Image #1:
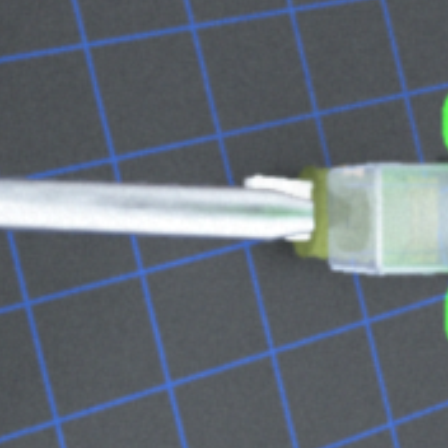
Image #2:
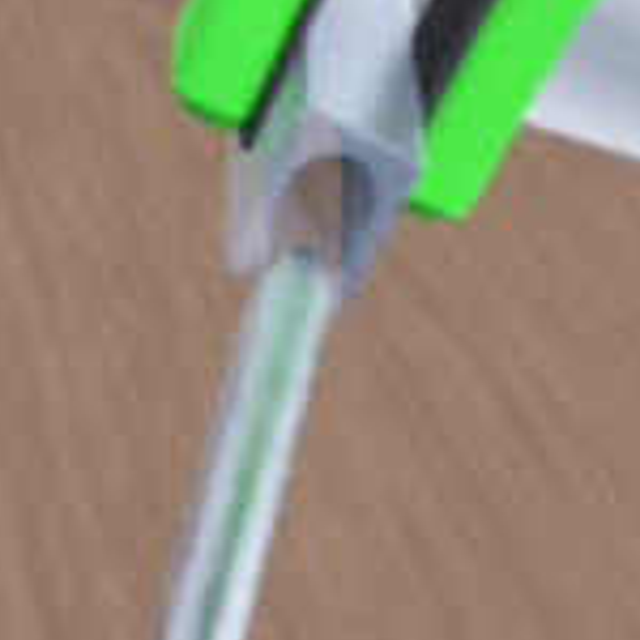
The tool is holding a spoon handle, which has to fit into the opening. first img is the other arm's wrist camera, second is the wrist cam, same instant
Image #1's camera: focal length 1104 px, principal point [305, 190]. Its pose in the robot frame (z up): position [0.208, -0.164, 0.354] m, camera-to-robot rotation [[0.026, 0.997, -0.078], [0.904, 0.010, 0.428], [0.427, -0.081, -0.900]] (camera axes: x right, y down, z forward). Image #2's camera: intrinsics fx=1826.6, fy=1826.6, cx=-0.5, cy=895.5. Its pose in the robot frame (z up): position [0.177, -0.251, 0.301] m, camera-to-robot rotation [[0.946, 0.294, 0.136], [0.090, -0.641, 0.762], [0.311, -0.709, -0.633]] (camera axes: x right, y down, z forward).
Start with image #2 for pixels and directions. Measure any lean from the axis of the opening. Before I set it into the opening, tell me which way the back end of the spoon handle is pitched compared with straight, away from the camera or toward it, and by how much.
Away from the camera by 14°

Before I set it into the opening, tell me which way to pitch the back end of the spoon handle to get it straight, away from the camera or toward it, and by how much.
Toward the camera by 14°

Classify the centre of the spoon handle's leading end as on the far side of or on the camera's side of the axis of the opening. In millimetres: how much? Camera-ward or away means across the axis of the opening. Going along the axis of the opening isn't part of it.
2.8 mm to the far side

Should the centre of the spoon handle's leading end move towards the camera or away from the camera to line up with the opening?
Towards

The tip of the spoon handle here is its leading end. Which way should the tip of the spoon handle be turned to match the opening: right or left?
Left

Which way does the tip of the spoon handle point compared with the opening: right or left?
Right
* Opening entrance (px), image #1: [350, 218]
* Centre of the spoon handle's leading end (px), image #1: [312, 216]
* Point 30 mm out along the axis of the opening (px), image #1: [33, 221]
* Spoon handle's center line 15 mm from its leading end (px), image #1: [160, 210]
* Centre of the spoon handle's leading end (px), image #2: [295, 273]
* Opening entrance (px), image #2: [320, 218]
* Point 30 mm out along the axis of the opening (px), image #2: [320, 437]
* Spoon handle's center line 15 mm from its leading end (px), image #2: [255, 420]
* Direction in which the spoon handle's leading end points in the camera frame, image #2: [0.26, -0.85, 0.46]
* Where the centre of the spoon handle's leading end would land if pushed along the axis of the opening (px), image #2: [296, 255]
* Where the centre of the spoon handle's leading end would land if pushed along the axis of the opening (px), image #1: [338, 216]

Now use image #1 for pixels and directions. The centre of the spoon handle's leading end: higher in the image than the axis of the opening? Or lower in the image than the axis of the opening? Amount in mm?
0.3 mm higher

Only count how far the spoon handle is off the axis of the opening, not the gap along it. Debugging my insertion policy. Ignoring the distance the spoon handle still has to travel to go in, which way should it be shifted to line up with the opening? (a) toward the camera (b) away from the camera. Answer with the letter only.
a

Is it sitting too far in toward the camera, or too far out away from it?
Too far out away from it
